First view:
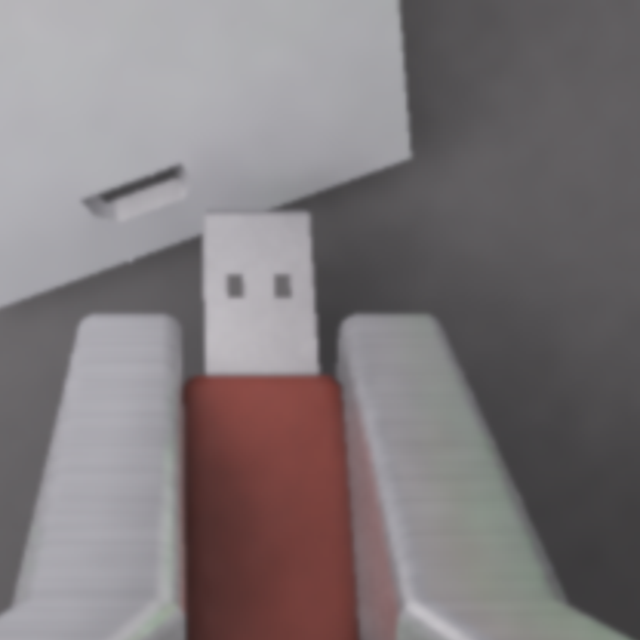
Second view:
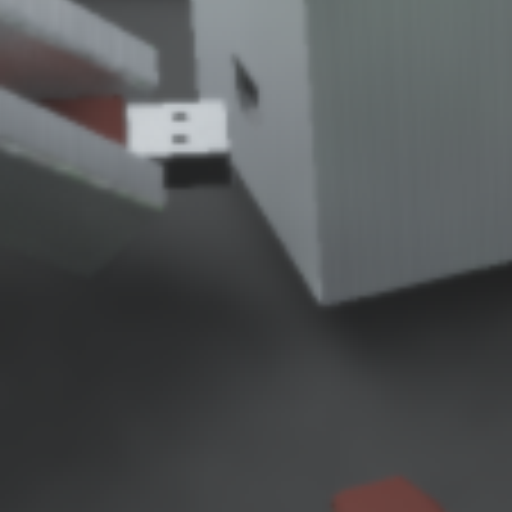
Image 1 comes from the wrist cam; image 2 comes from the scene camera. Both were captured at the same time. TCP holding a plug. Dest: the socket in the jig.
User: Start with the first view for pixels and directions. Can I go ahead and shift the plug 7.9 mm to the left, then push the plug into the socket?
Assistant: No. Swing the plug's back end 17 degrees to the right and 2 degrees toward the viewer, pivoting on its leading end. Turn it 12 degrees anticlockwise, as seen from its back end. Then make that move, and slide it straight in.
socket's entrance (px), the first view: (141, 196)
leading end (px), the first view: (253, 222)
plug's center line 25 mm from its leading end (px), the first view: (266, 587)
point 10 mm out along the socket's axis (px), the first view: (176, 316)
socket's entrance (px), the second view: (247, 97)
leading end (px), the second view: (230, 146)
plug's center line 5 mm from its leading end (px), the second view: (188, 149)
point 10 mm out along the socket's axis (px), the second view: (168, 115)
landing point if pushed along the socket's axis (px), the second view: (270, 137)
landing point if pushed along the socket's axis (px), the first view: (233, 165)
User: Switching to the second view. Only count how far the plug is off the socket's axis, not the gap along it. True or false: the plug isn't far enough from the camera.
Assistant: True
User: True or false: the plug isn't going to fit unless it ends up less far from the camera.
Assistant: False
